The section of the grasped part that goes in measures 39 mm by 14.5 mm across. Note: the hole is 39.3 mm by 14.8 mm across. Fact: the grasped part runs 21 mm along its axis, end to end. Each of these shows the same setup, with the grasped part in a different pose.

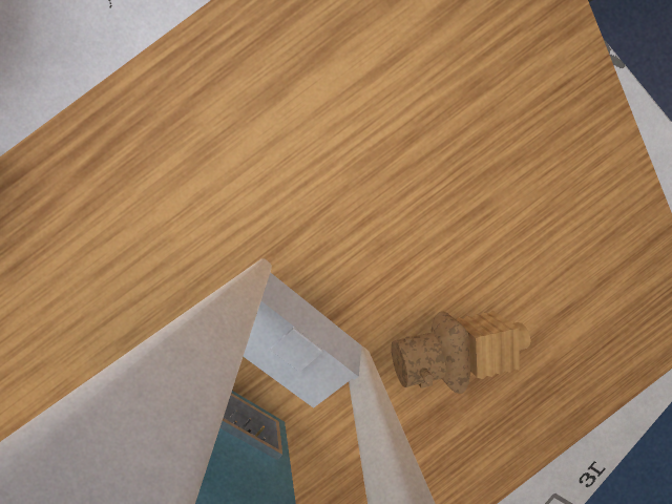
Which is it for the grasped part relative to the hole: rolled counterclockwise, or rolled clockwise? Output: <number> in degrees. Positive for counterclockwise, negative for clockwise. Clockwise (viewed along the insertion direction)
-6
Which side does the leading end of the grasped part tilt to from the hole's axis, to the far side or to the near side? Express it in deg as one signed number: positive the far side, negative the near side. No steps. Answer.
20
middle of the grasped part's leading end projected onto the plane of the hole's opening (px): (231, 408)
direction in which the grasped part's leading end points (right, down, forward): [-0.66, 0.64, 0.40]

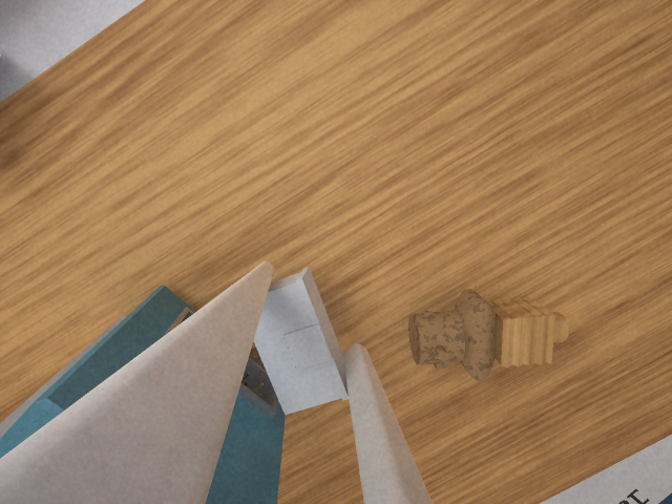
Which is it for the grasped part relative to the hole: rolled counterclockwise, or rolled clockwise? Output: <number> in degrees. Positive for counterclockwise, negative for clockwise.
-7
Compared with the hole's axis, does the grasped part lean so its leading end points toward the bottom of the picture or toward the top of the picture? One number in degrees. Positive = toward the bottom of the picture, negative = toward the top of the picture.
-26
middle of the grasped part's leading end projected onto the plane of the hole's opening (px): (245, 371)
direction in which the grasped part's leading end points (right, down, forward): [-0.94, 0.32, 0.14]
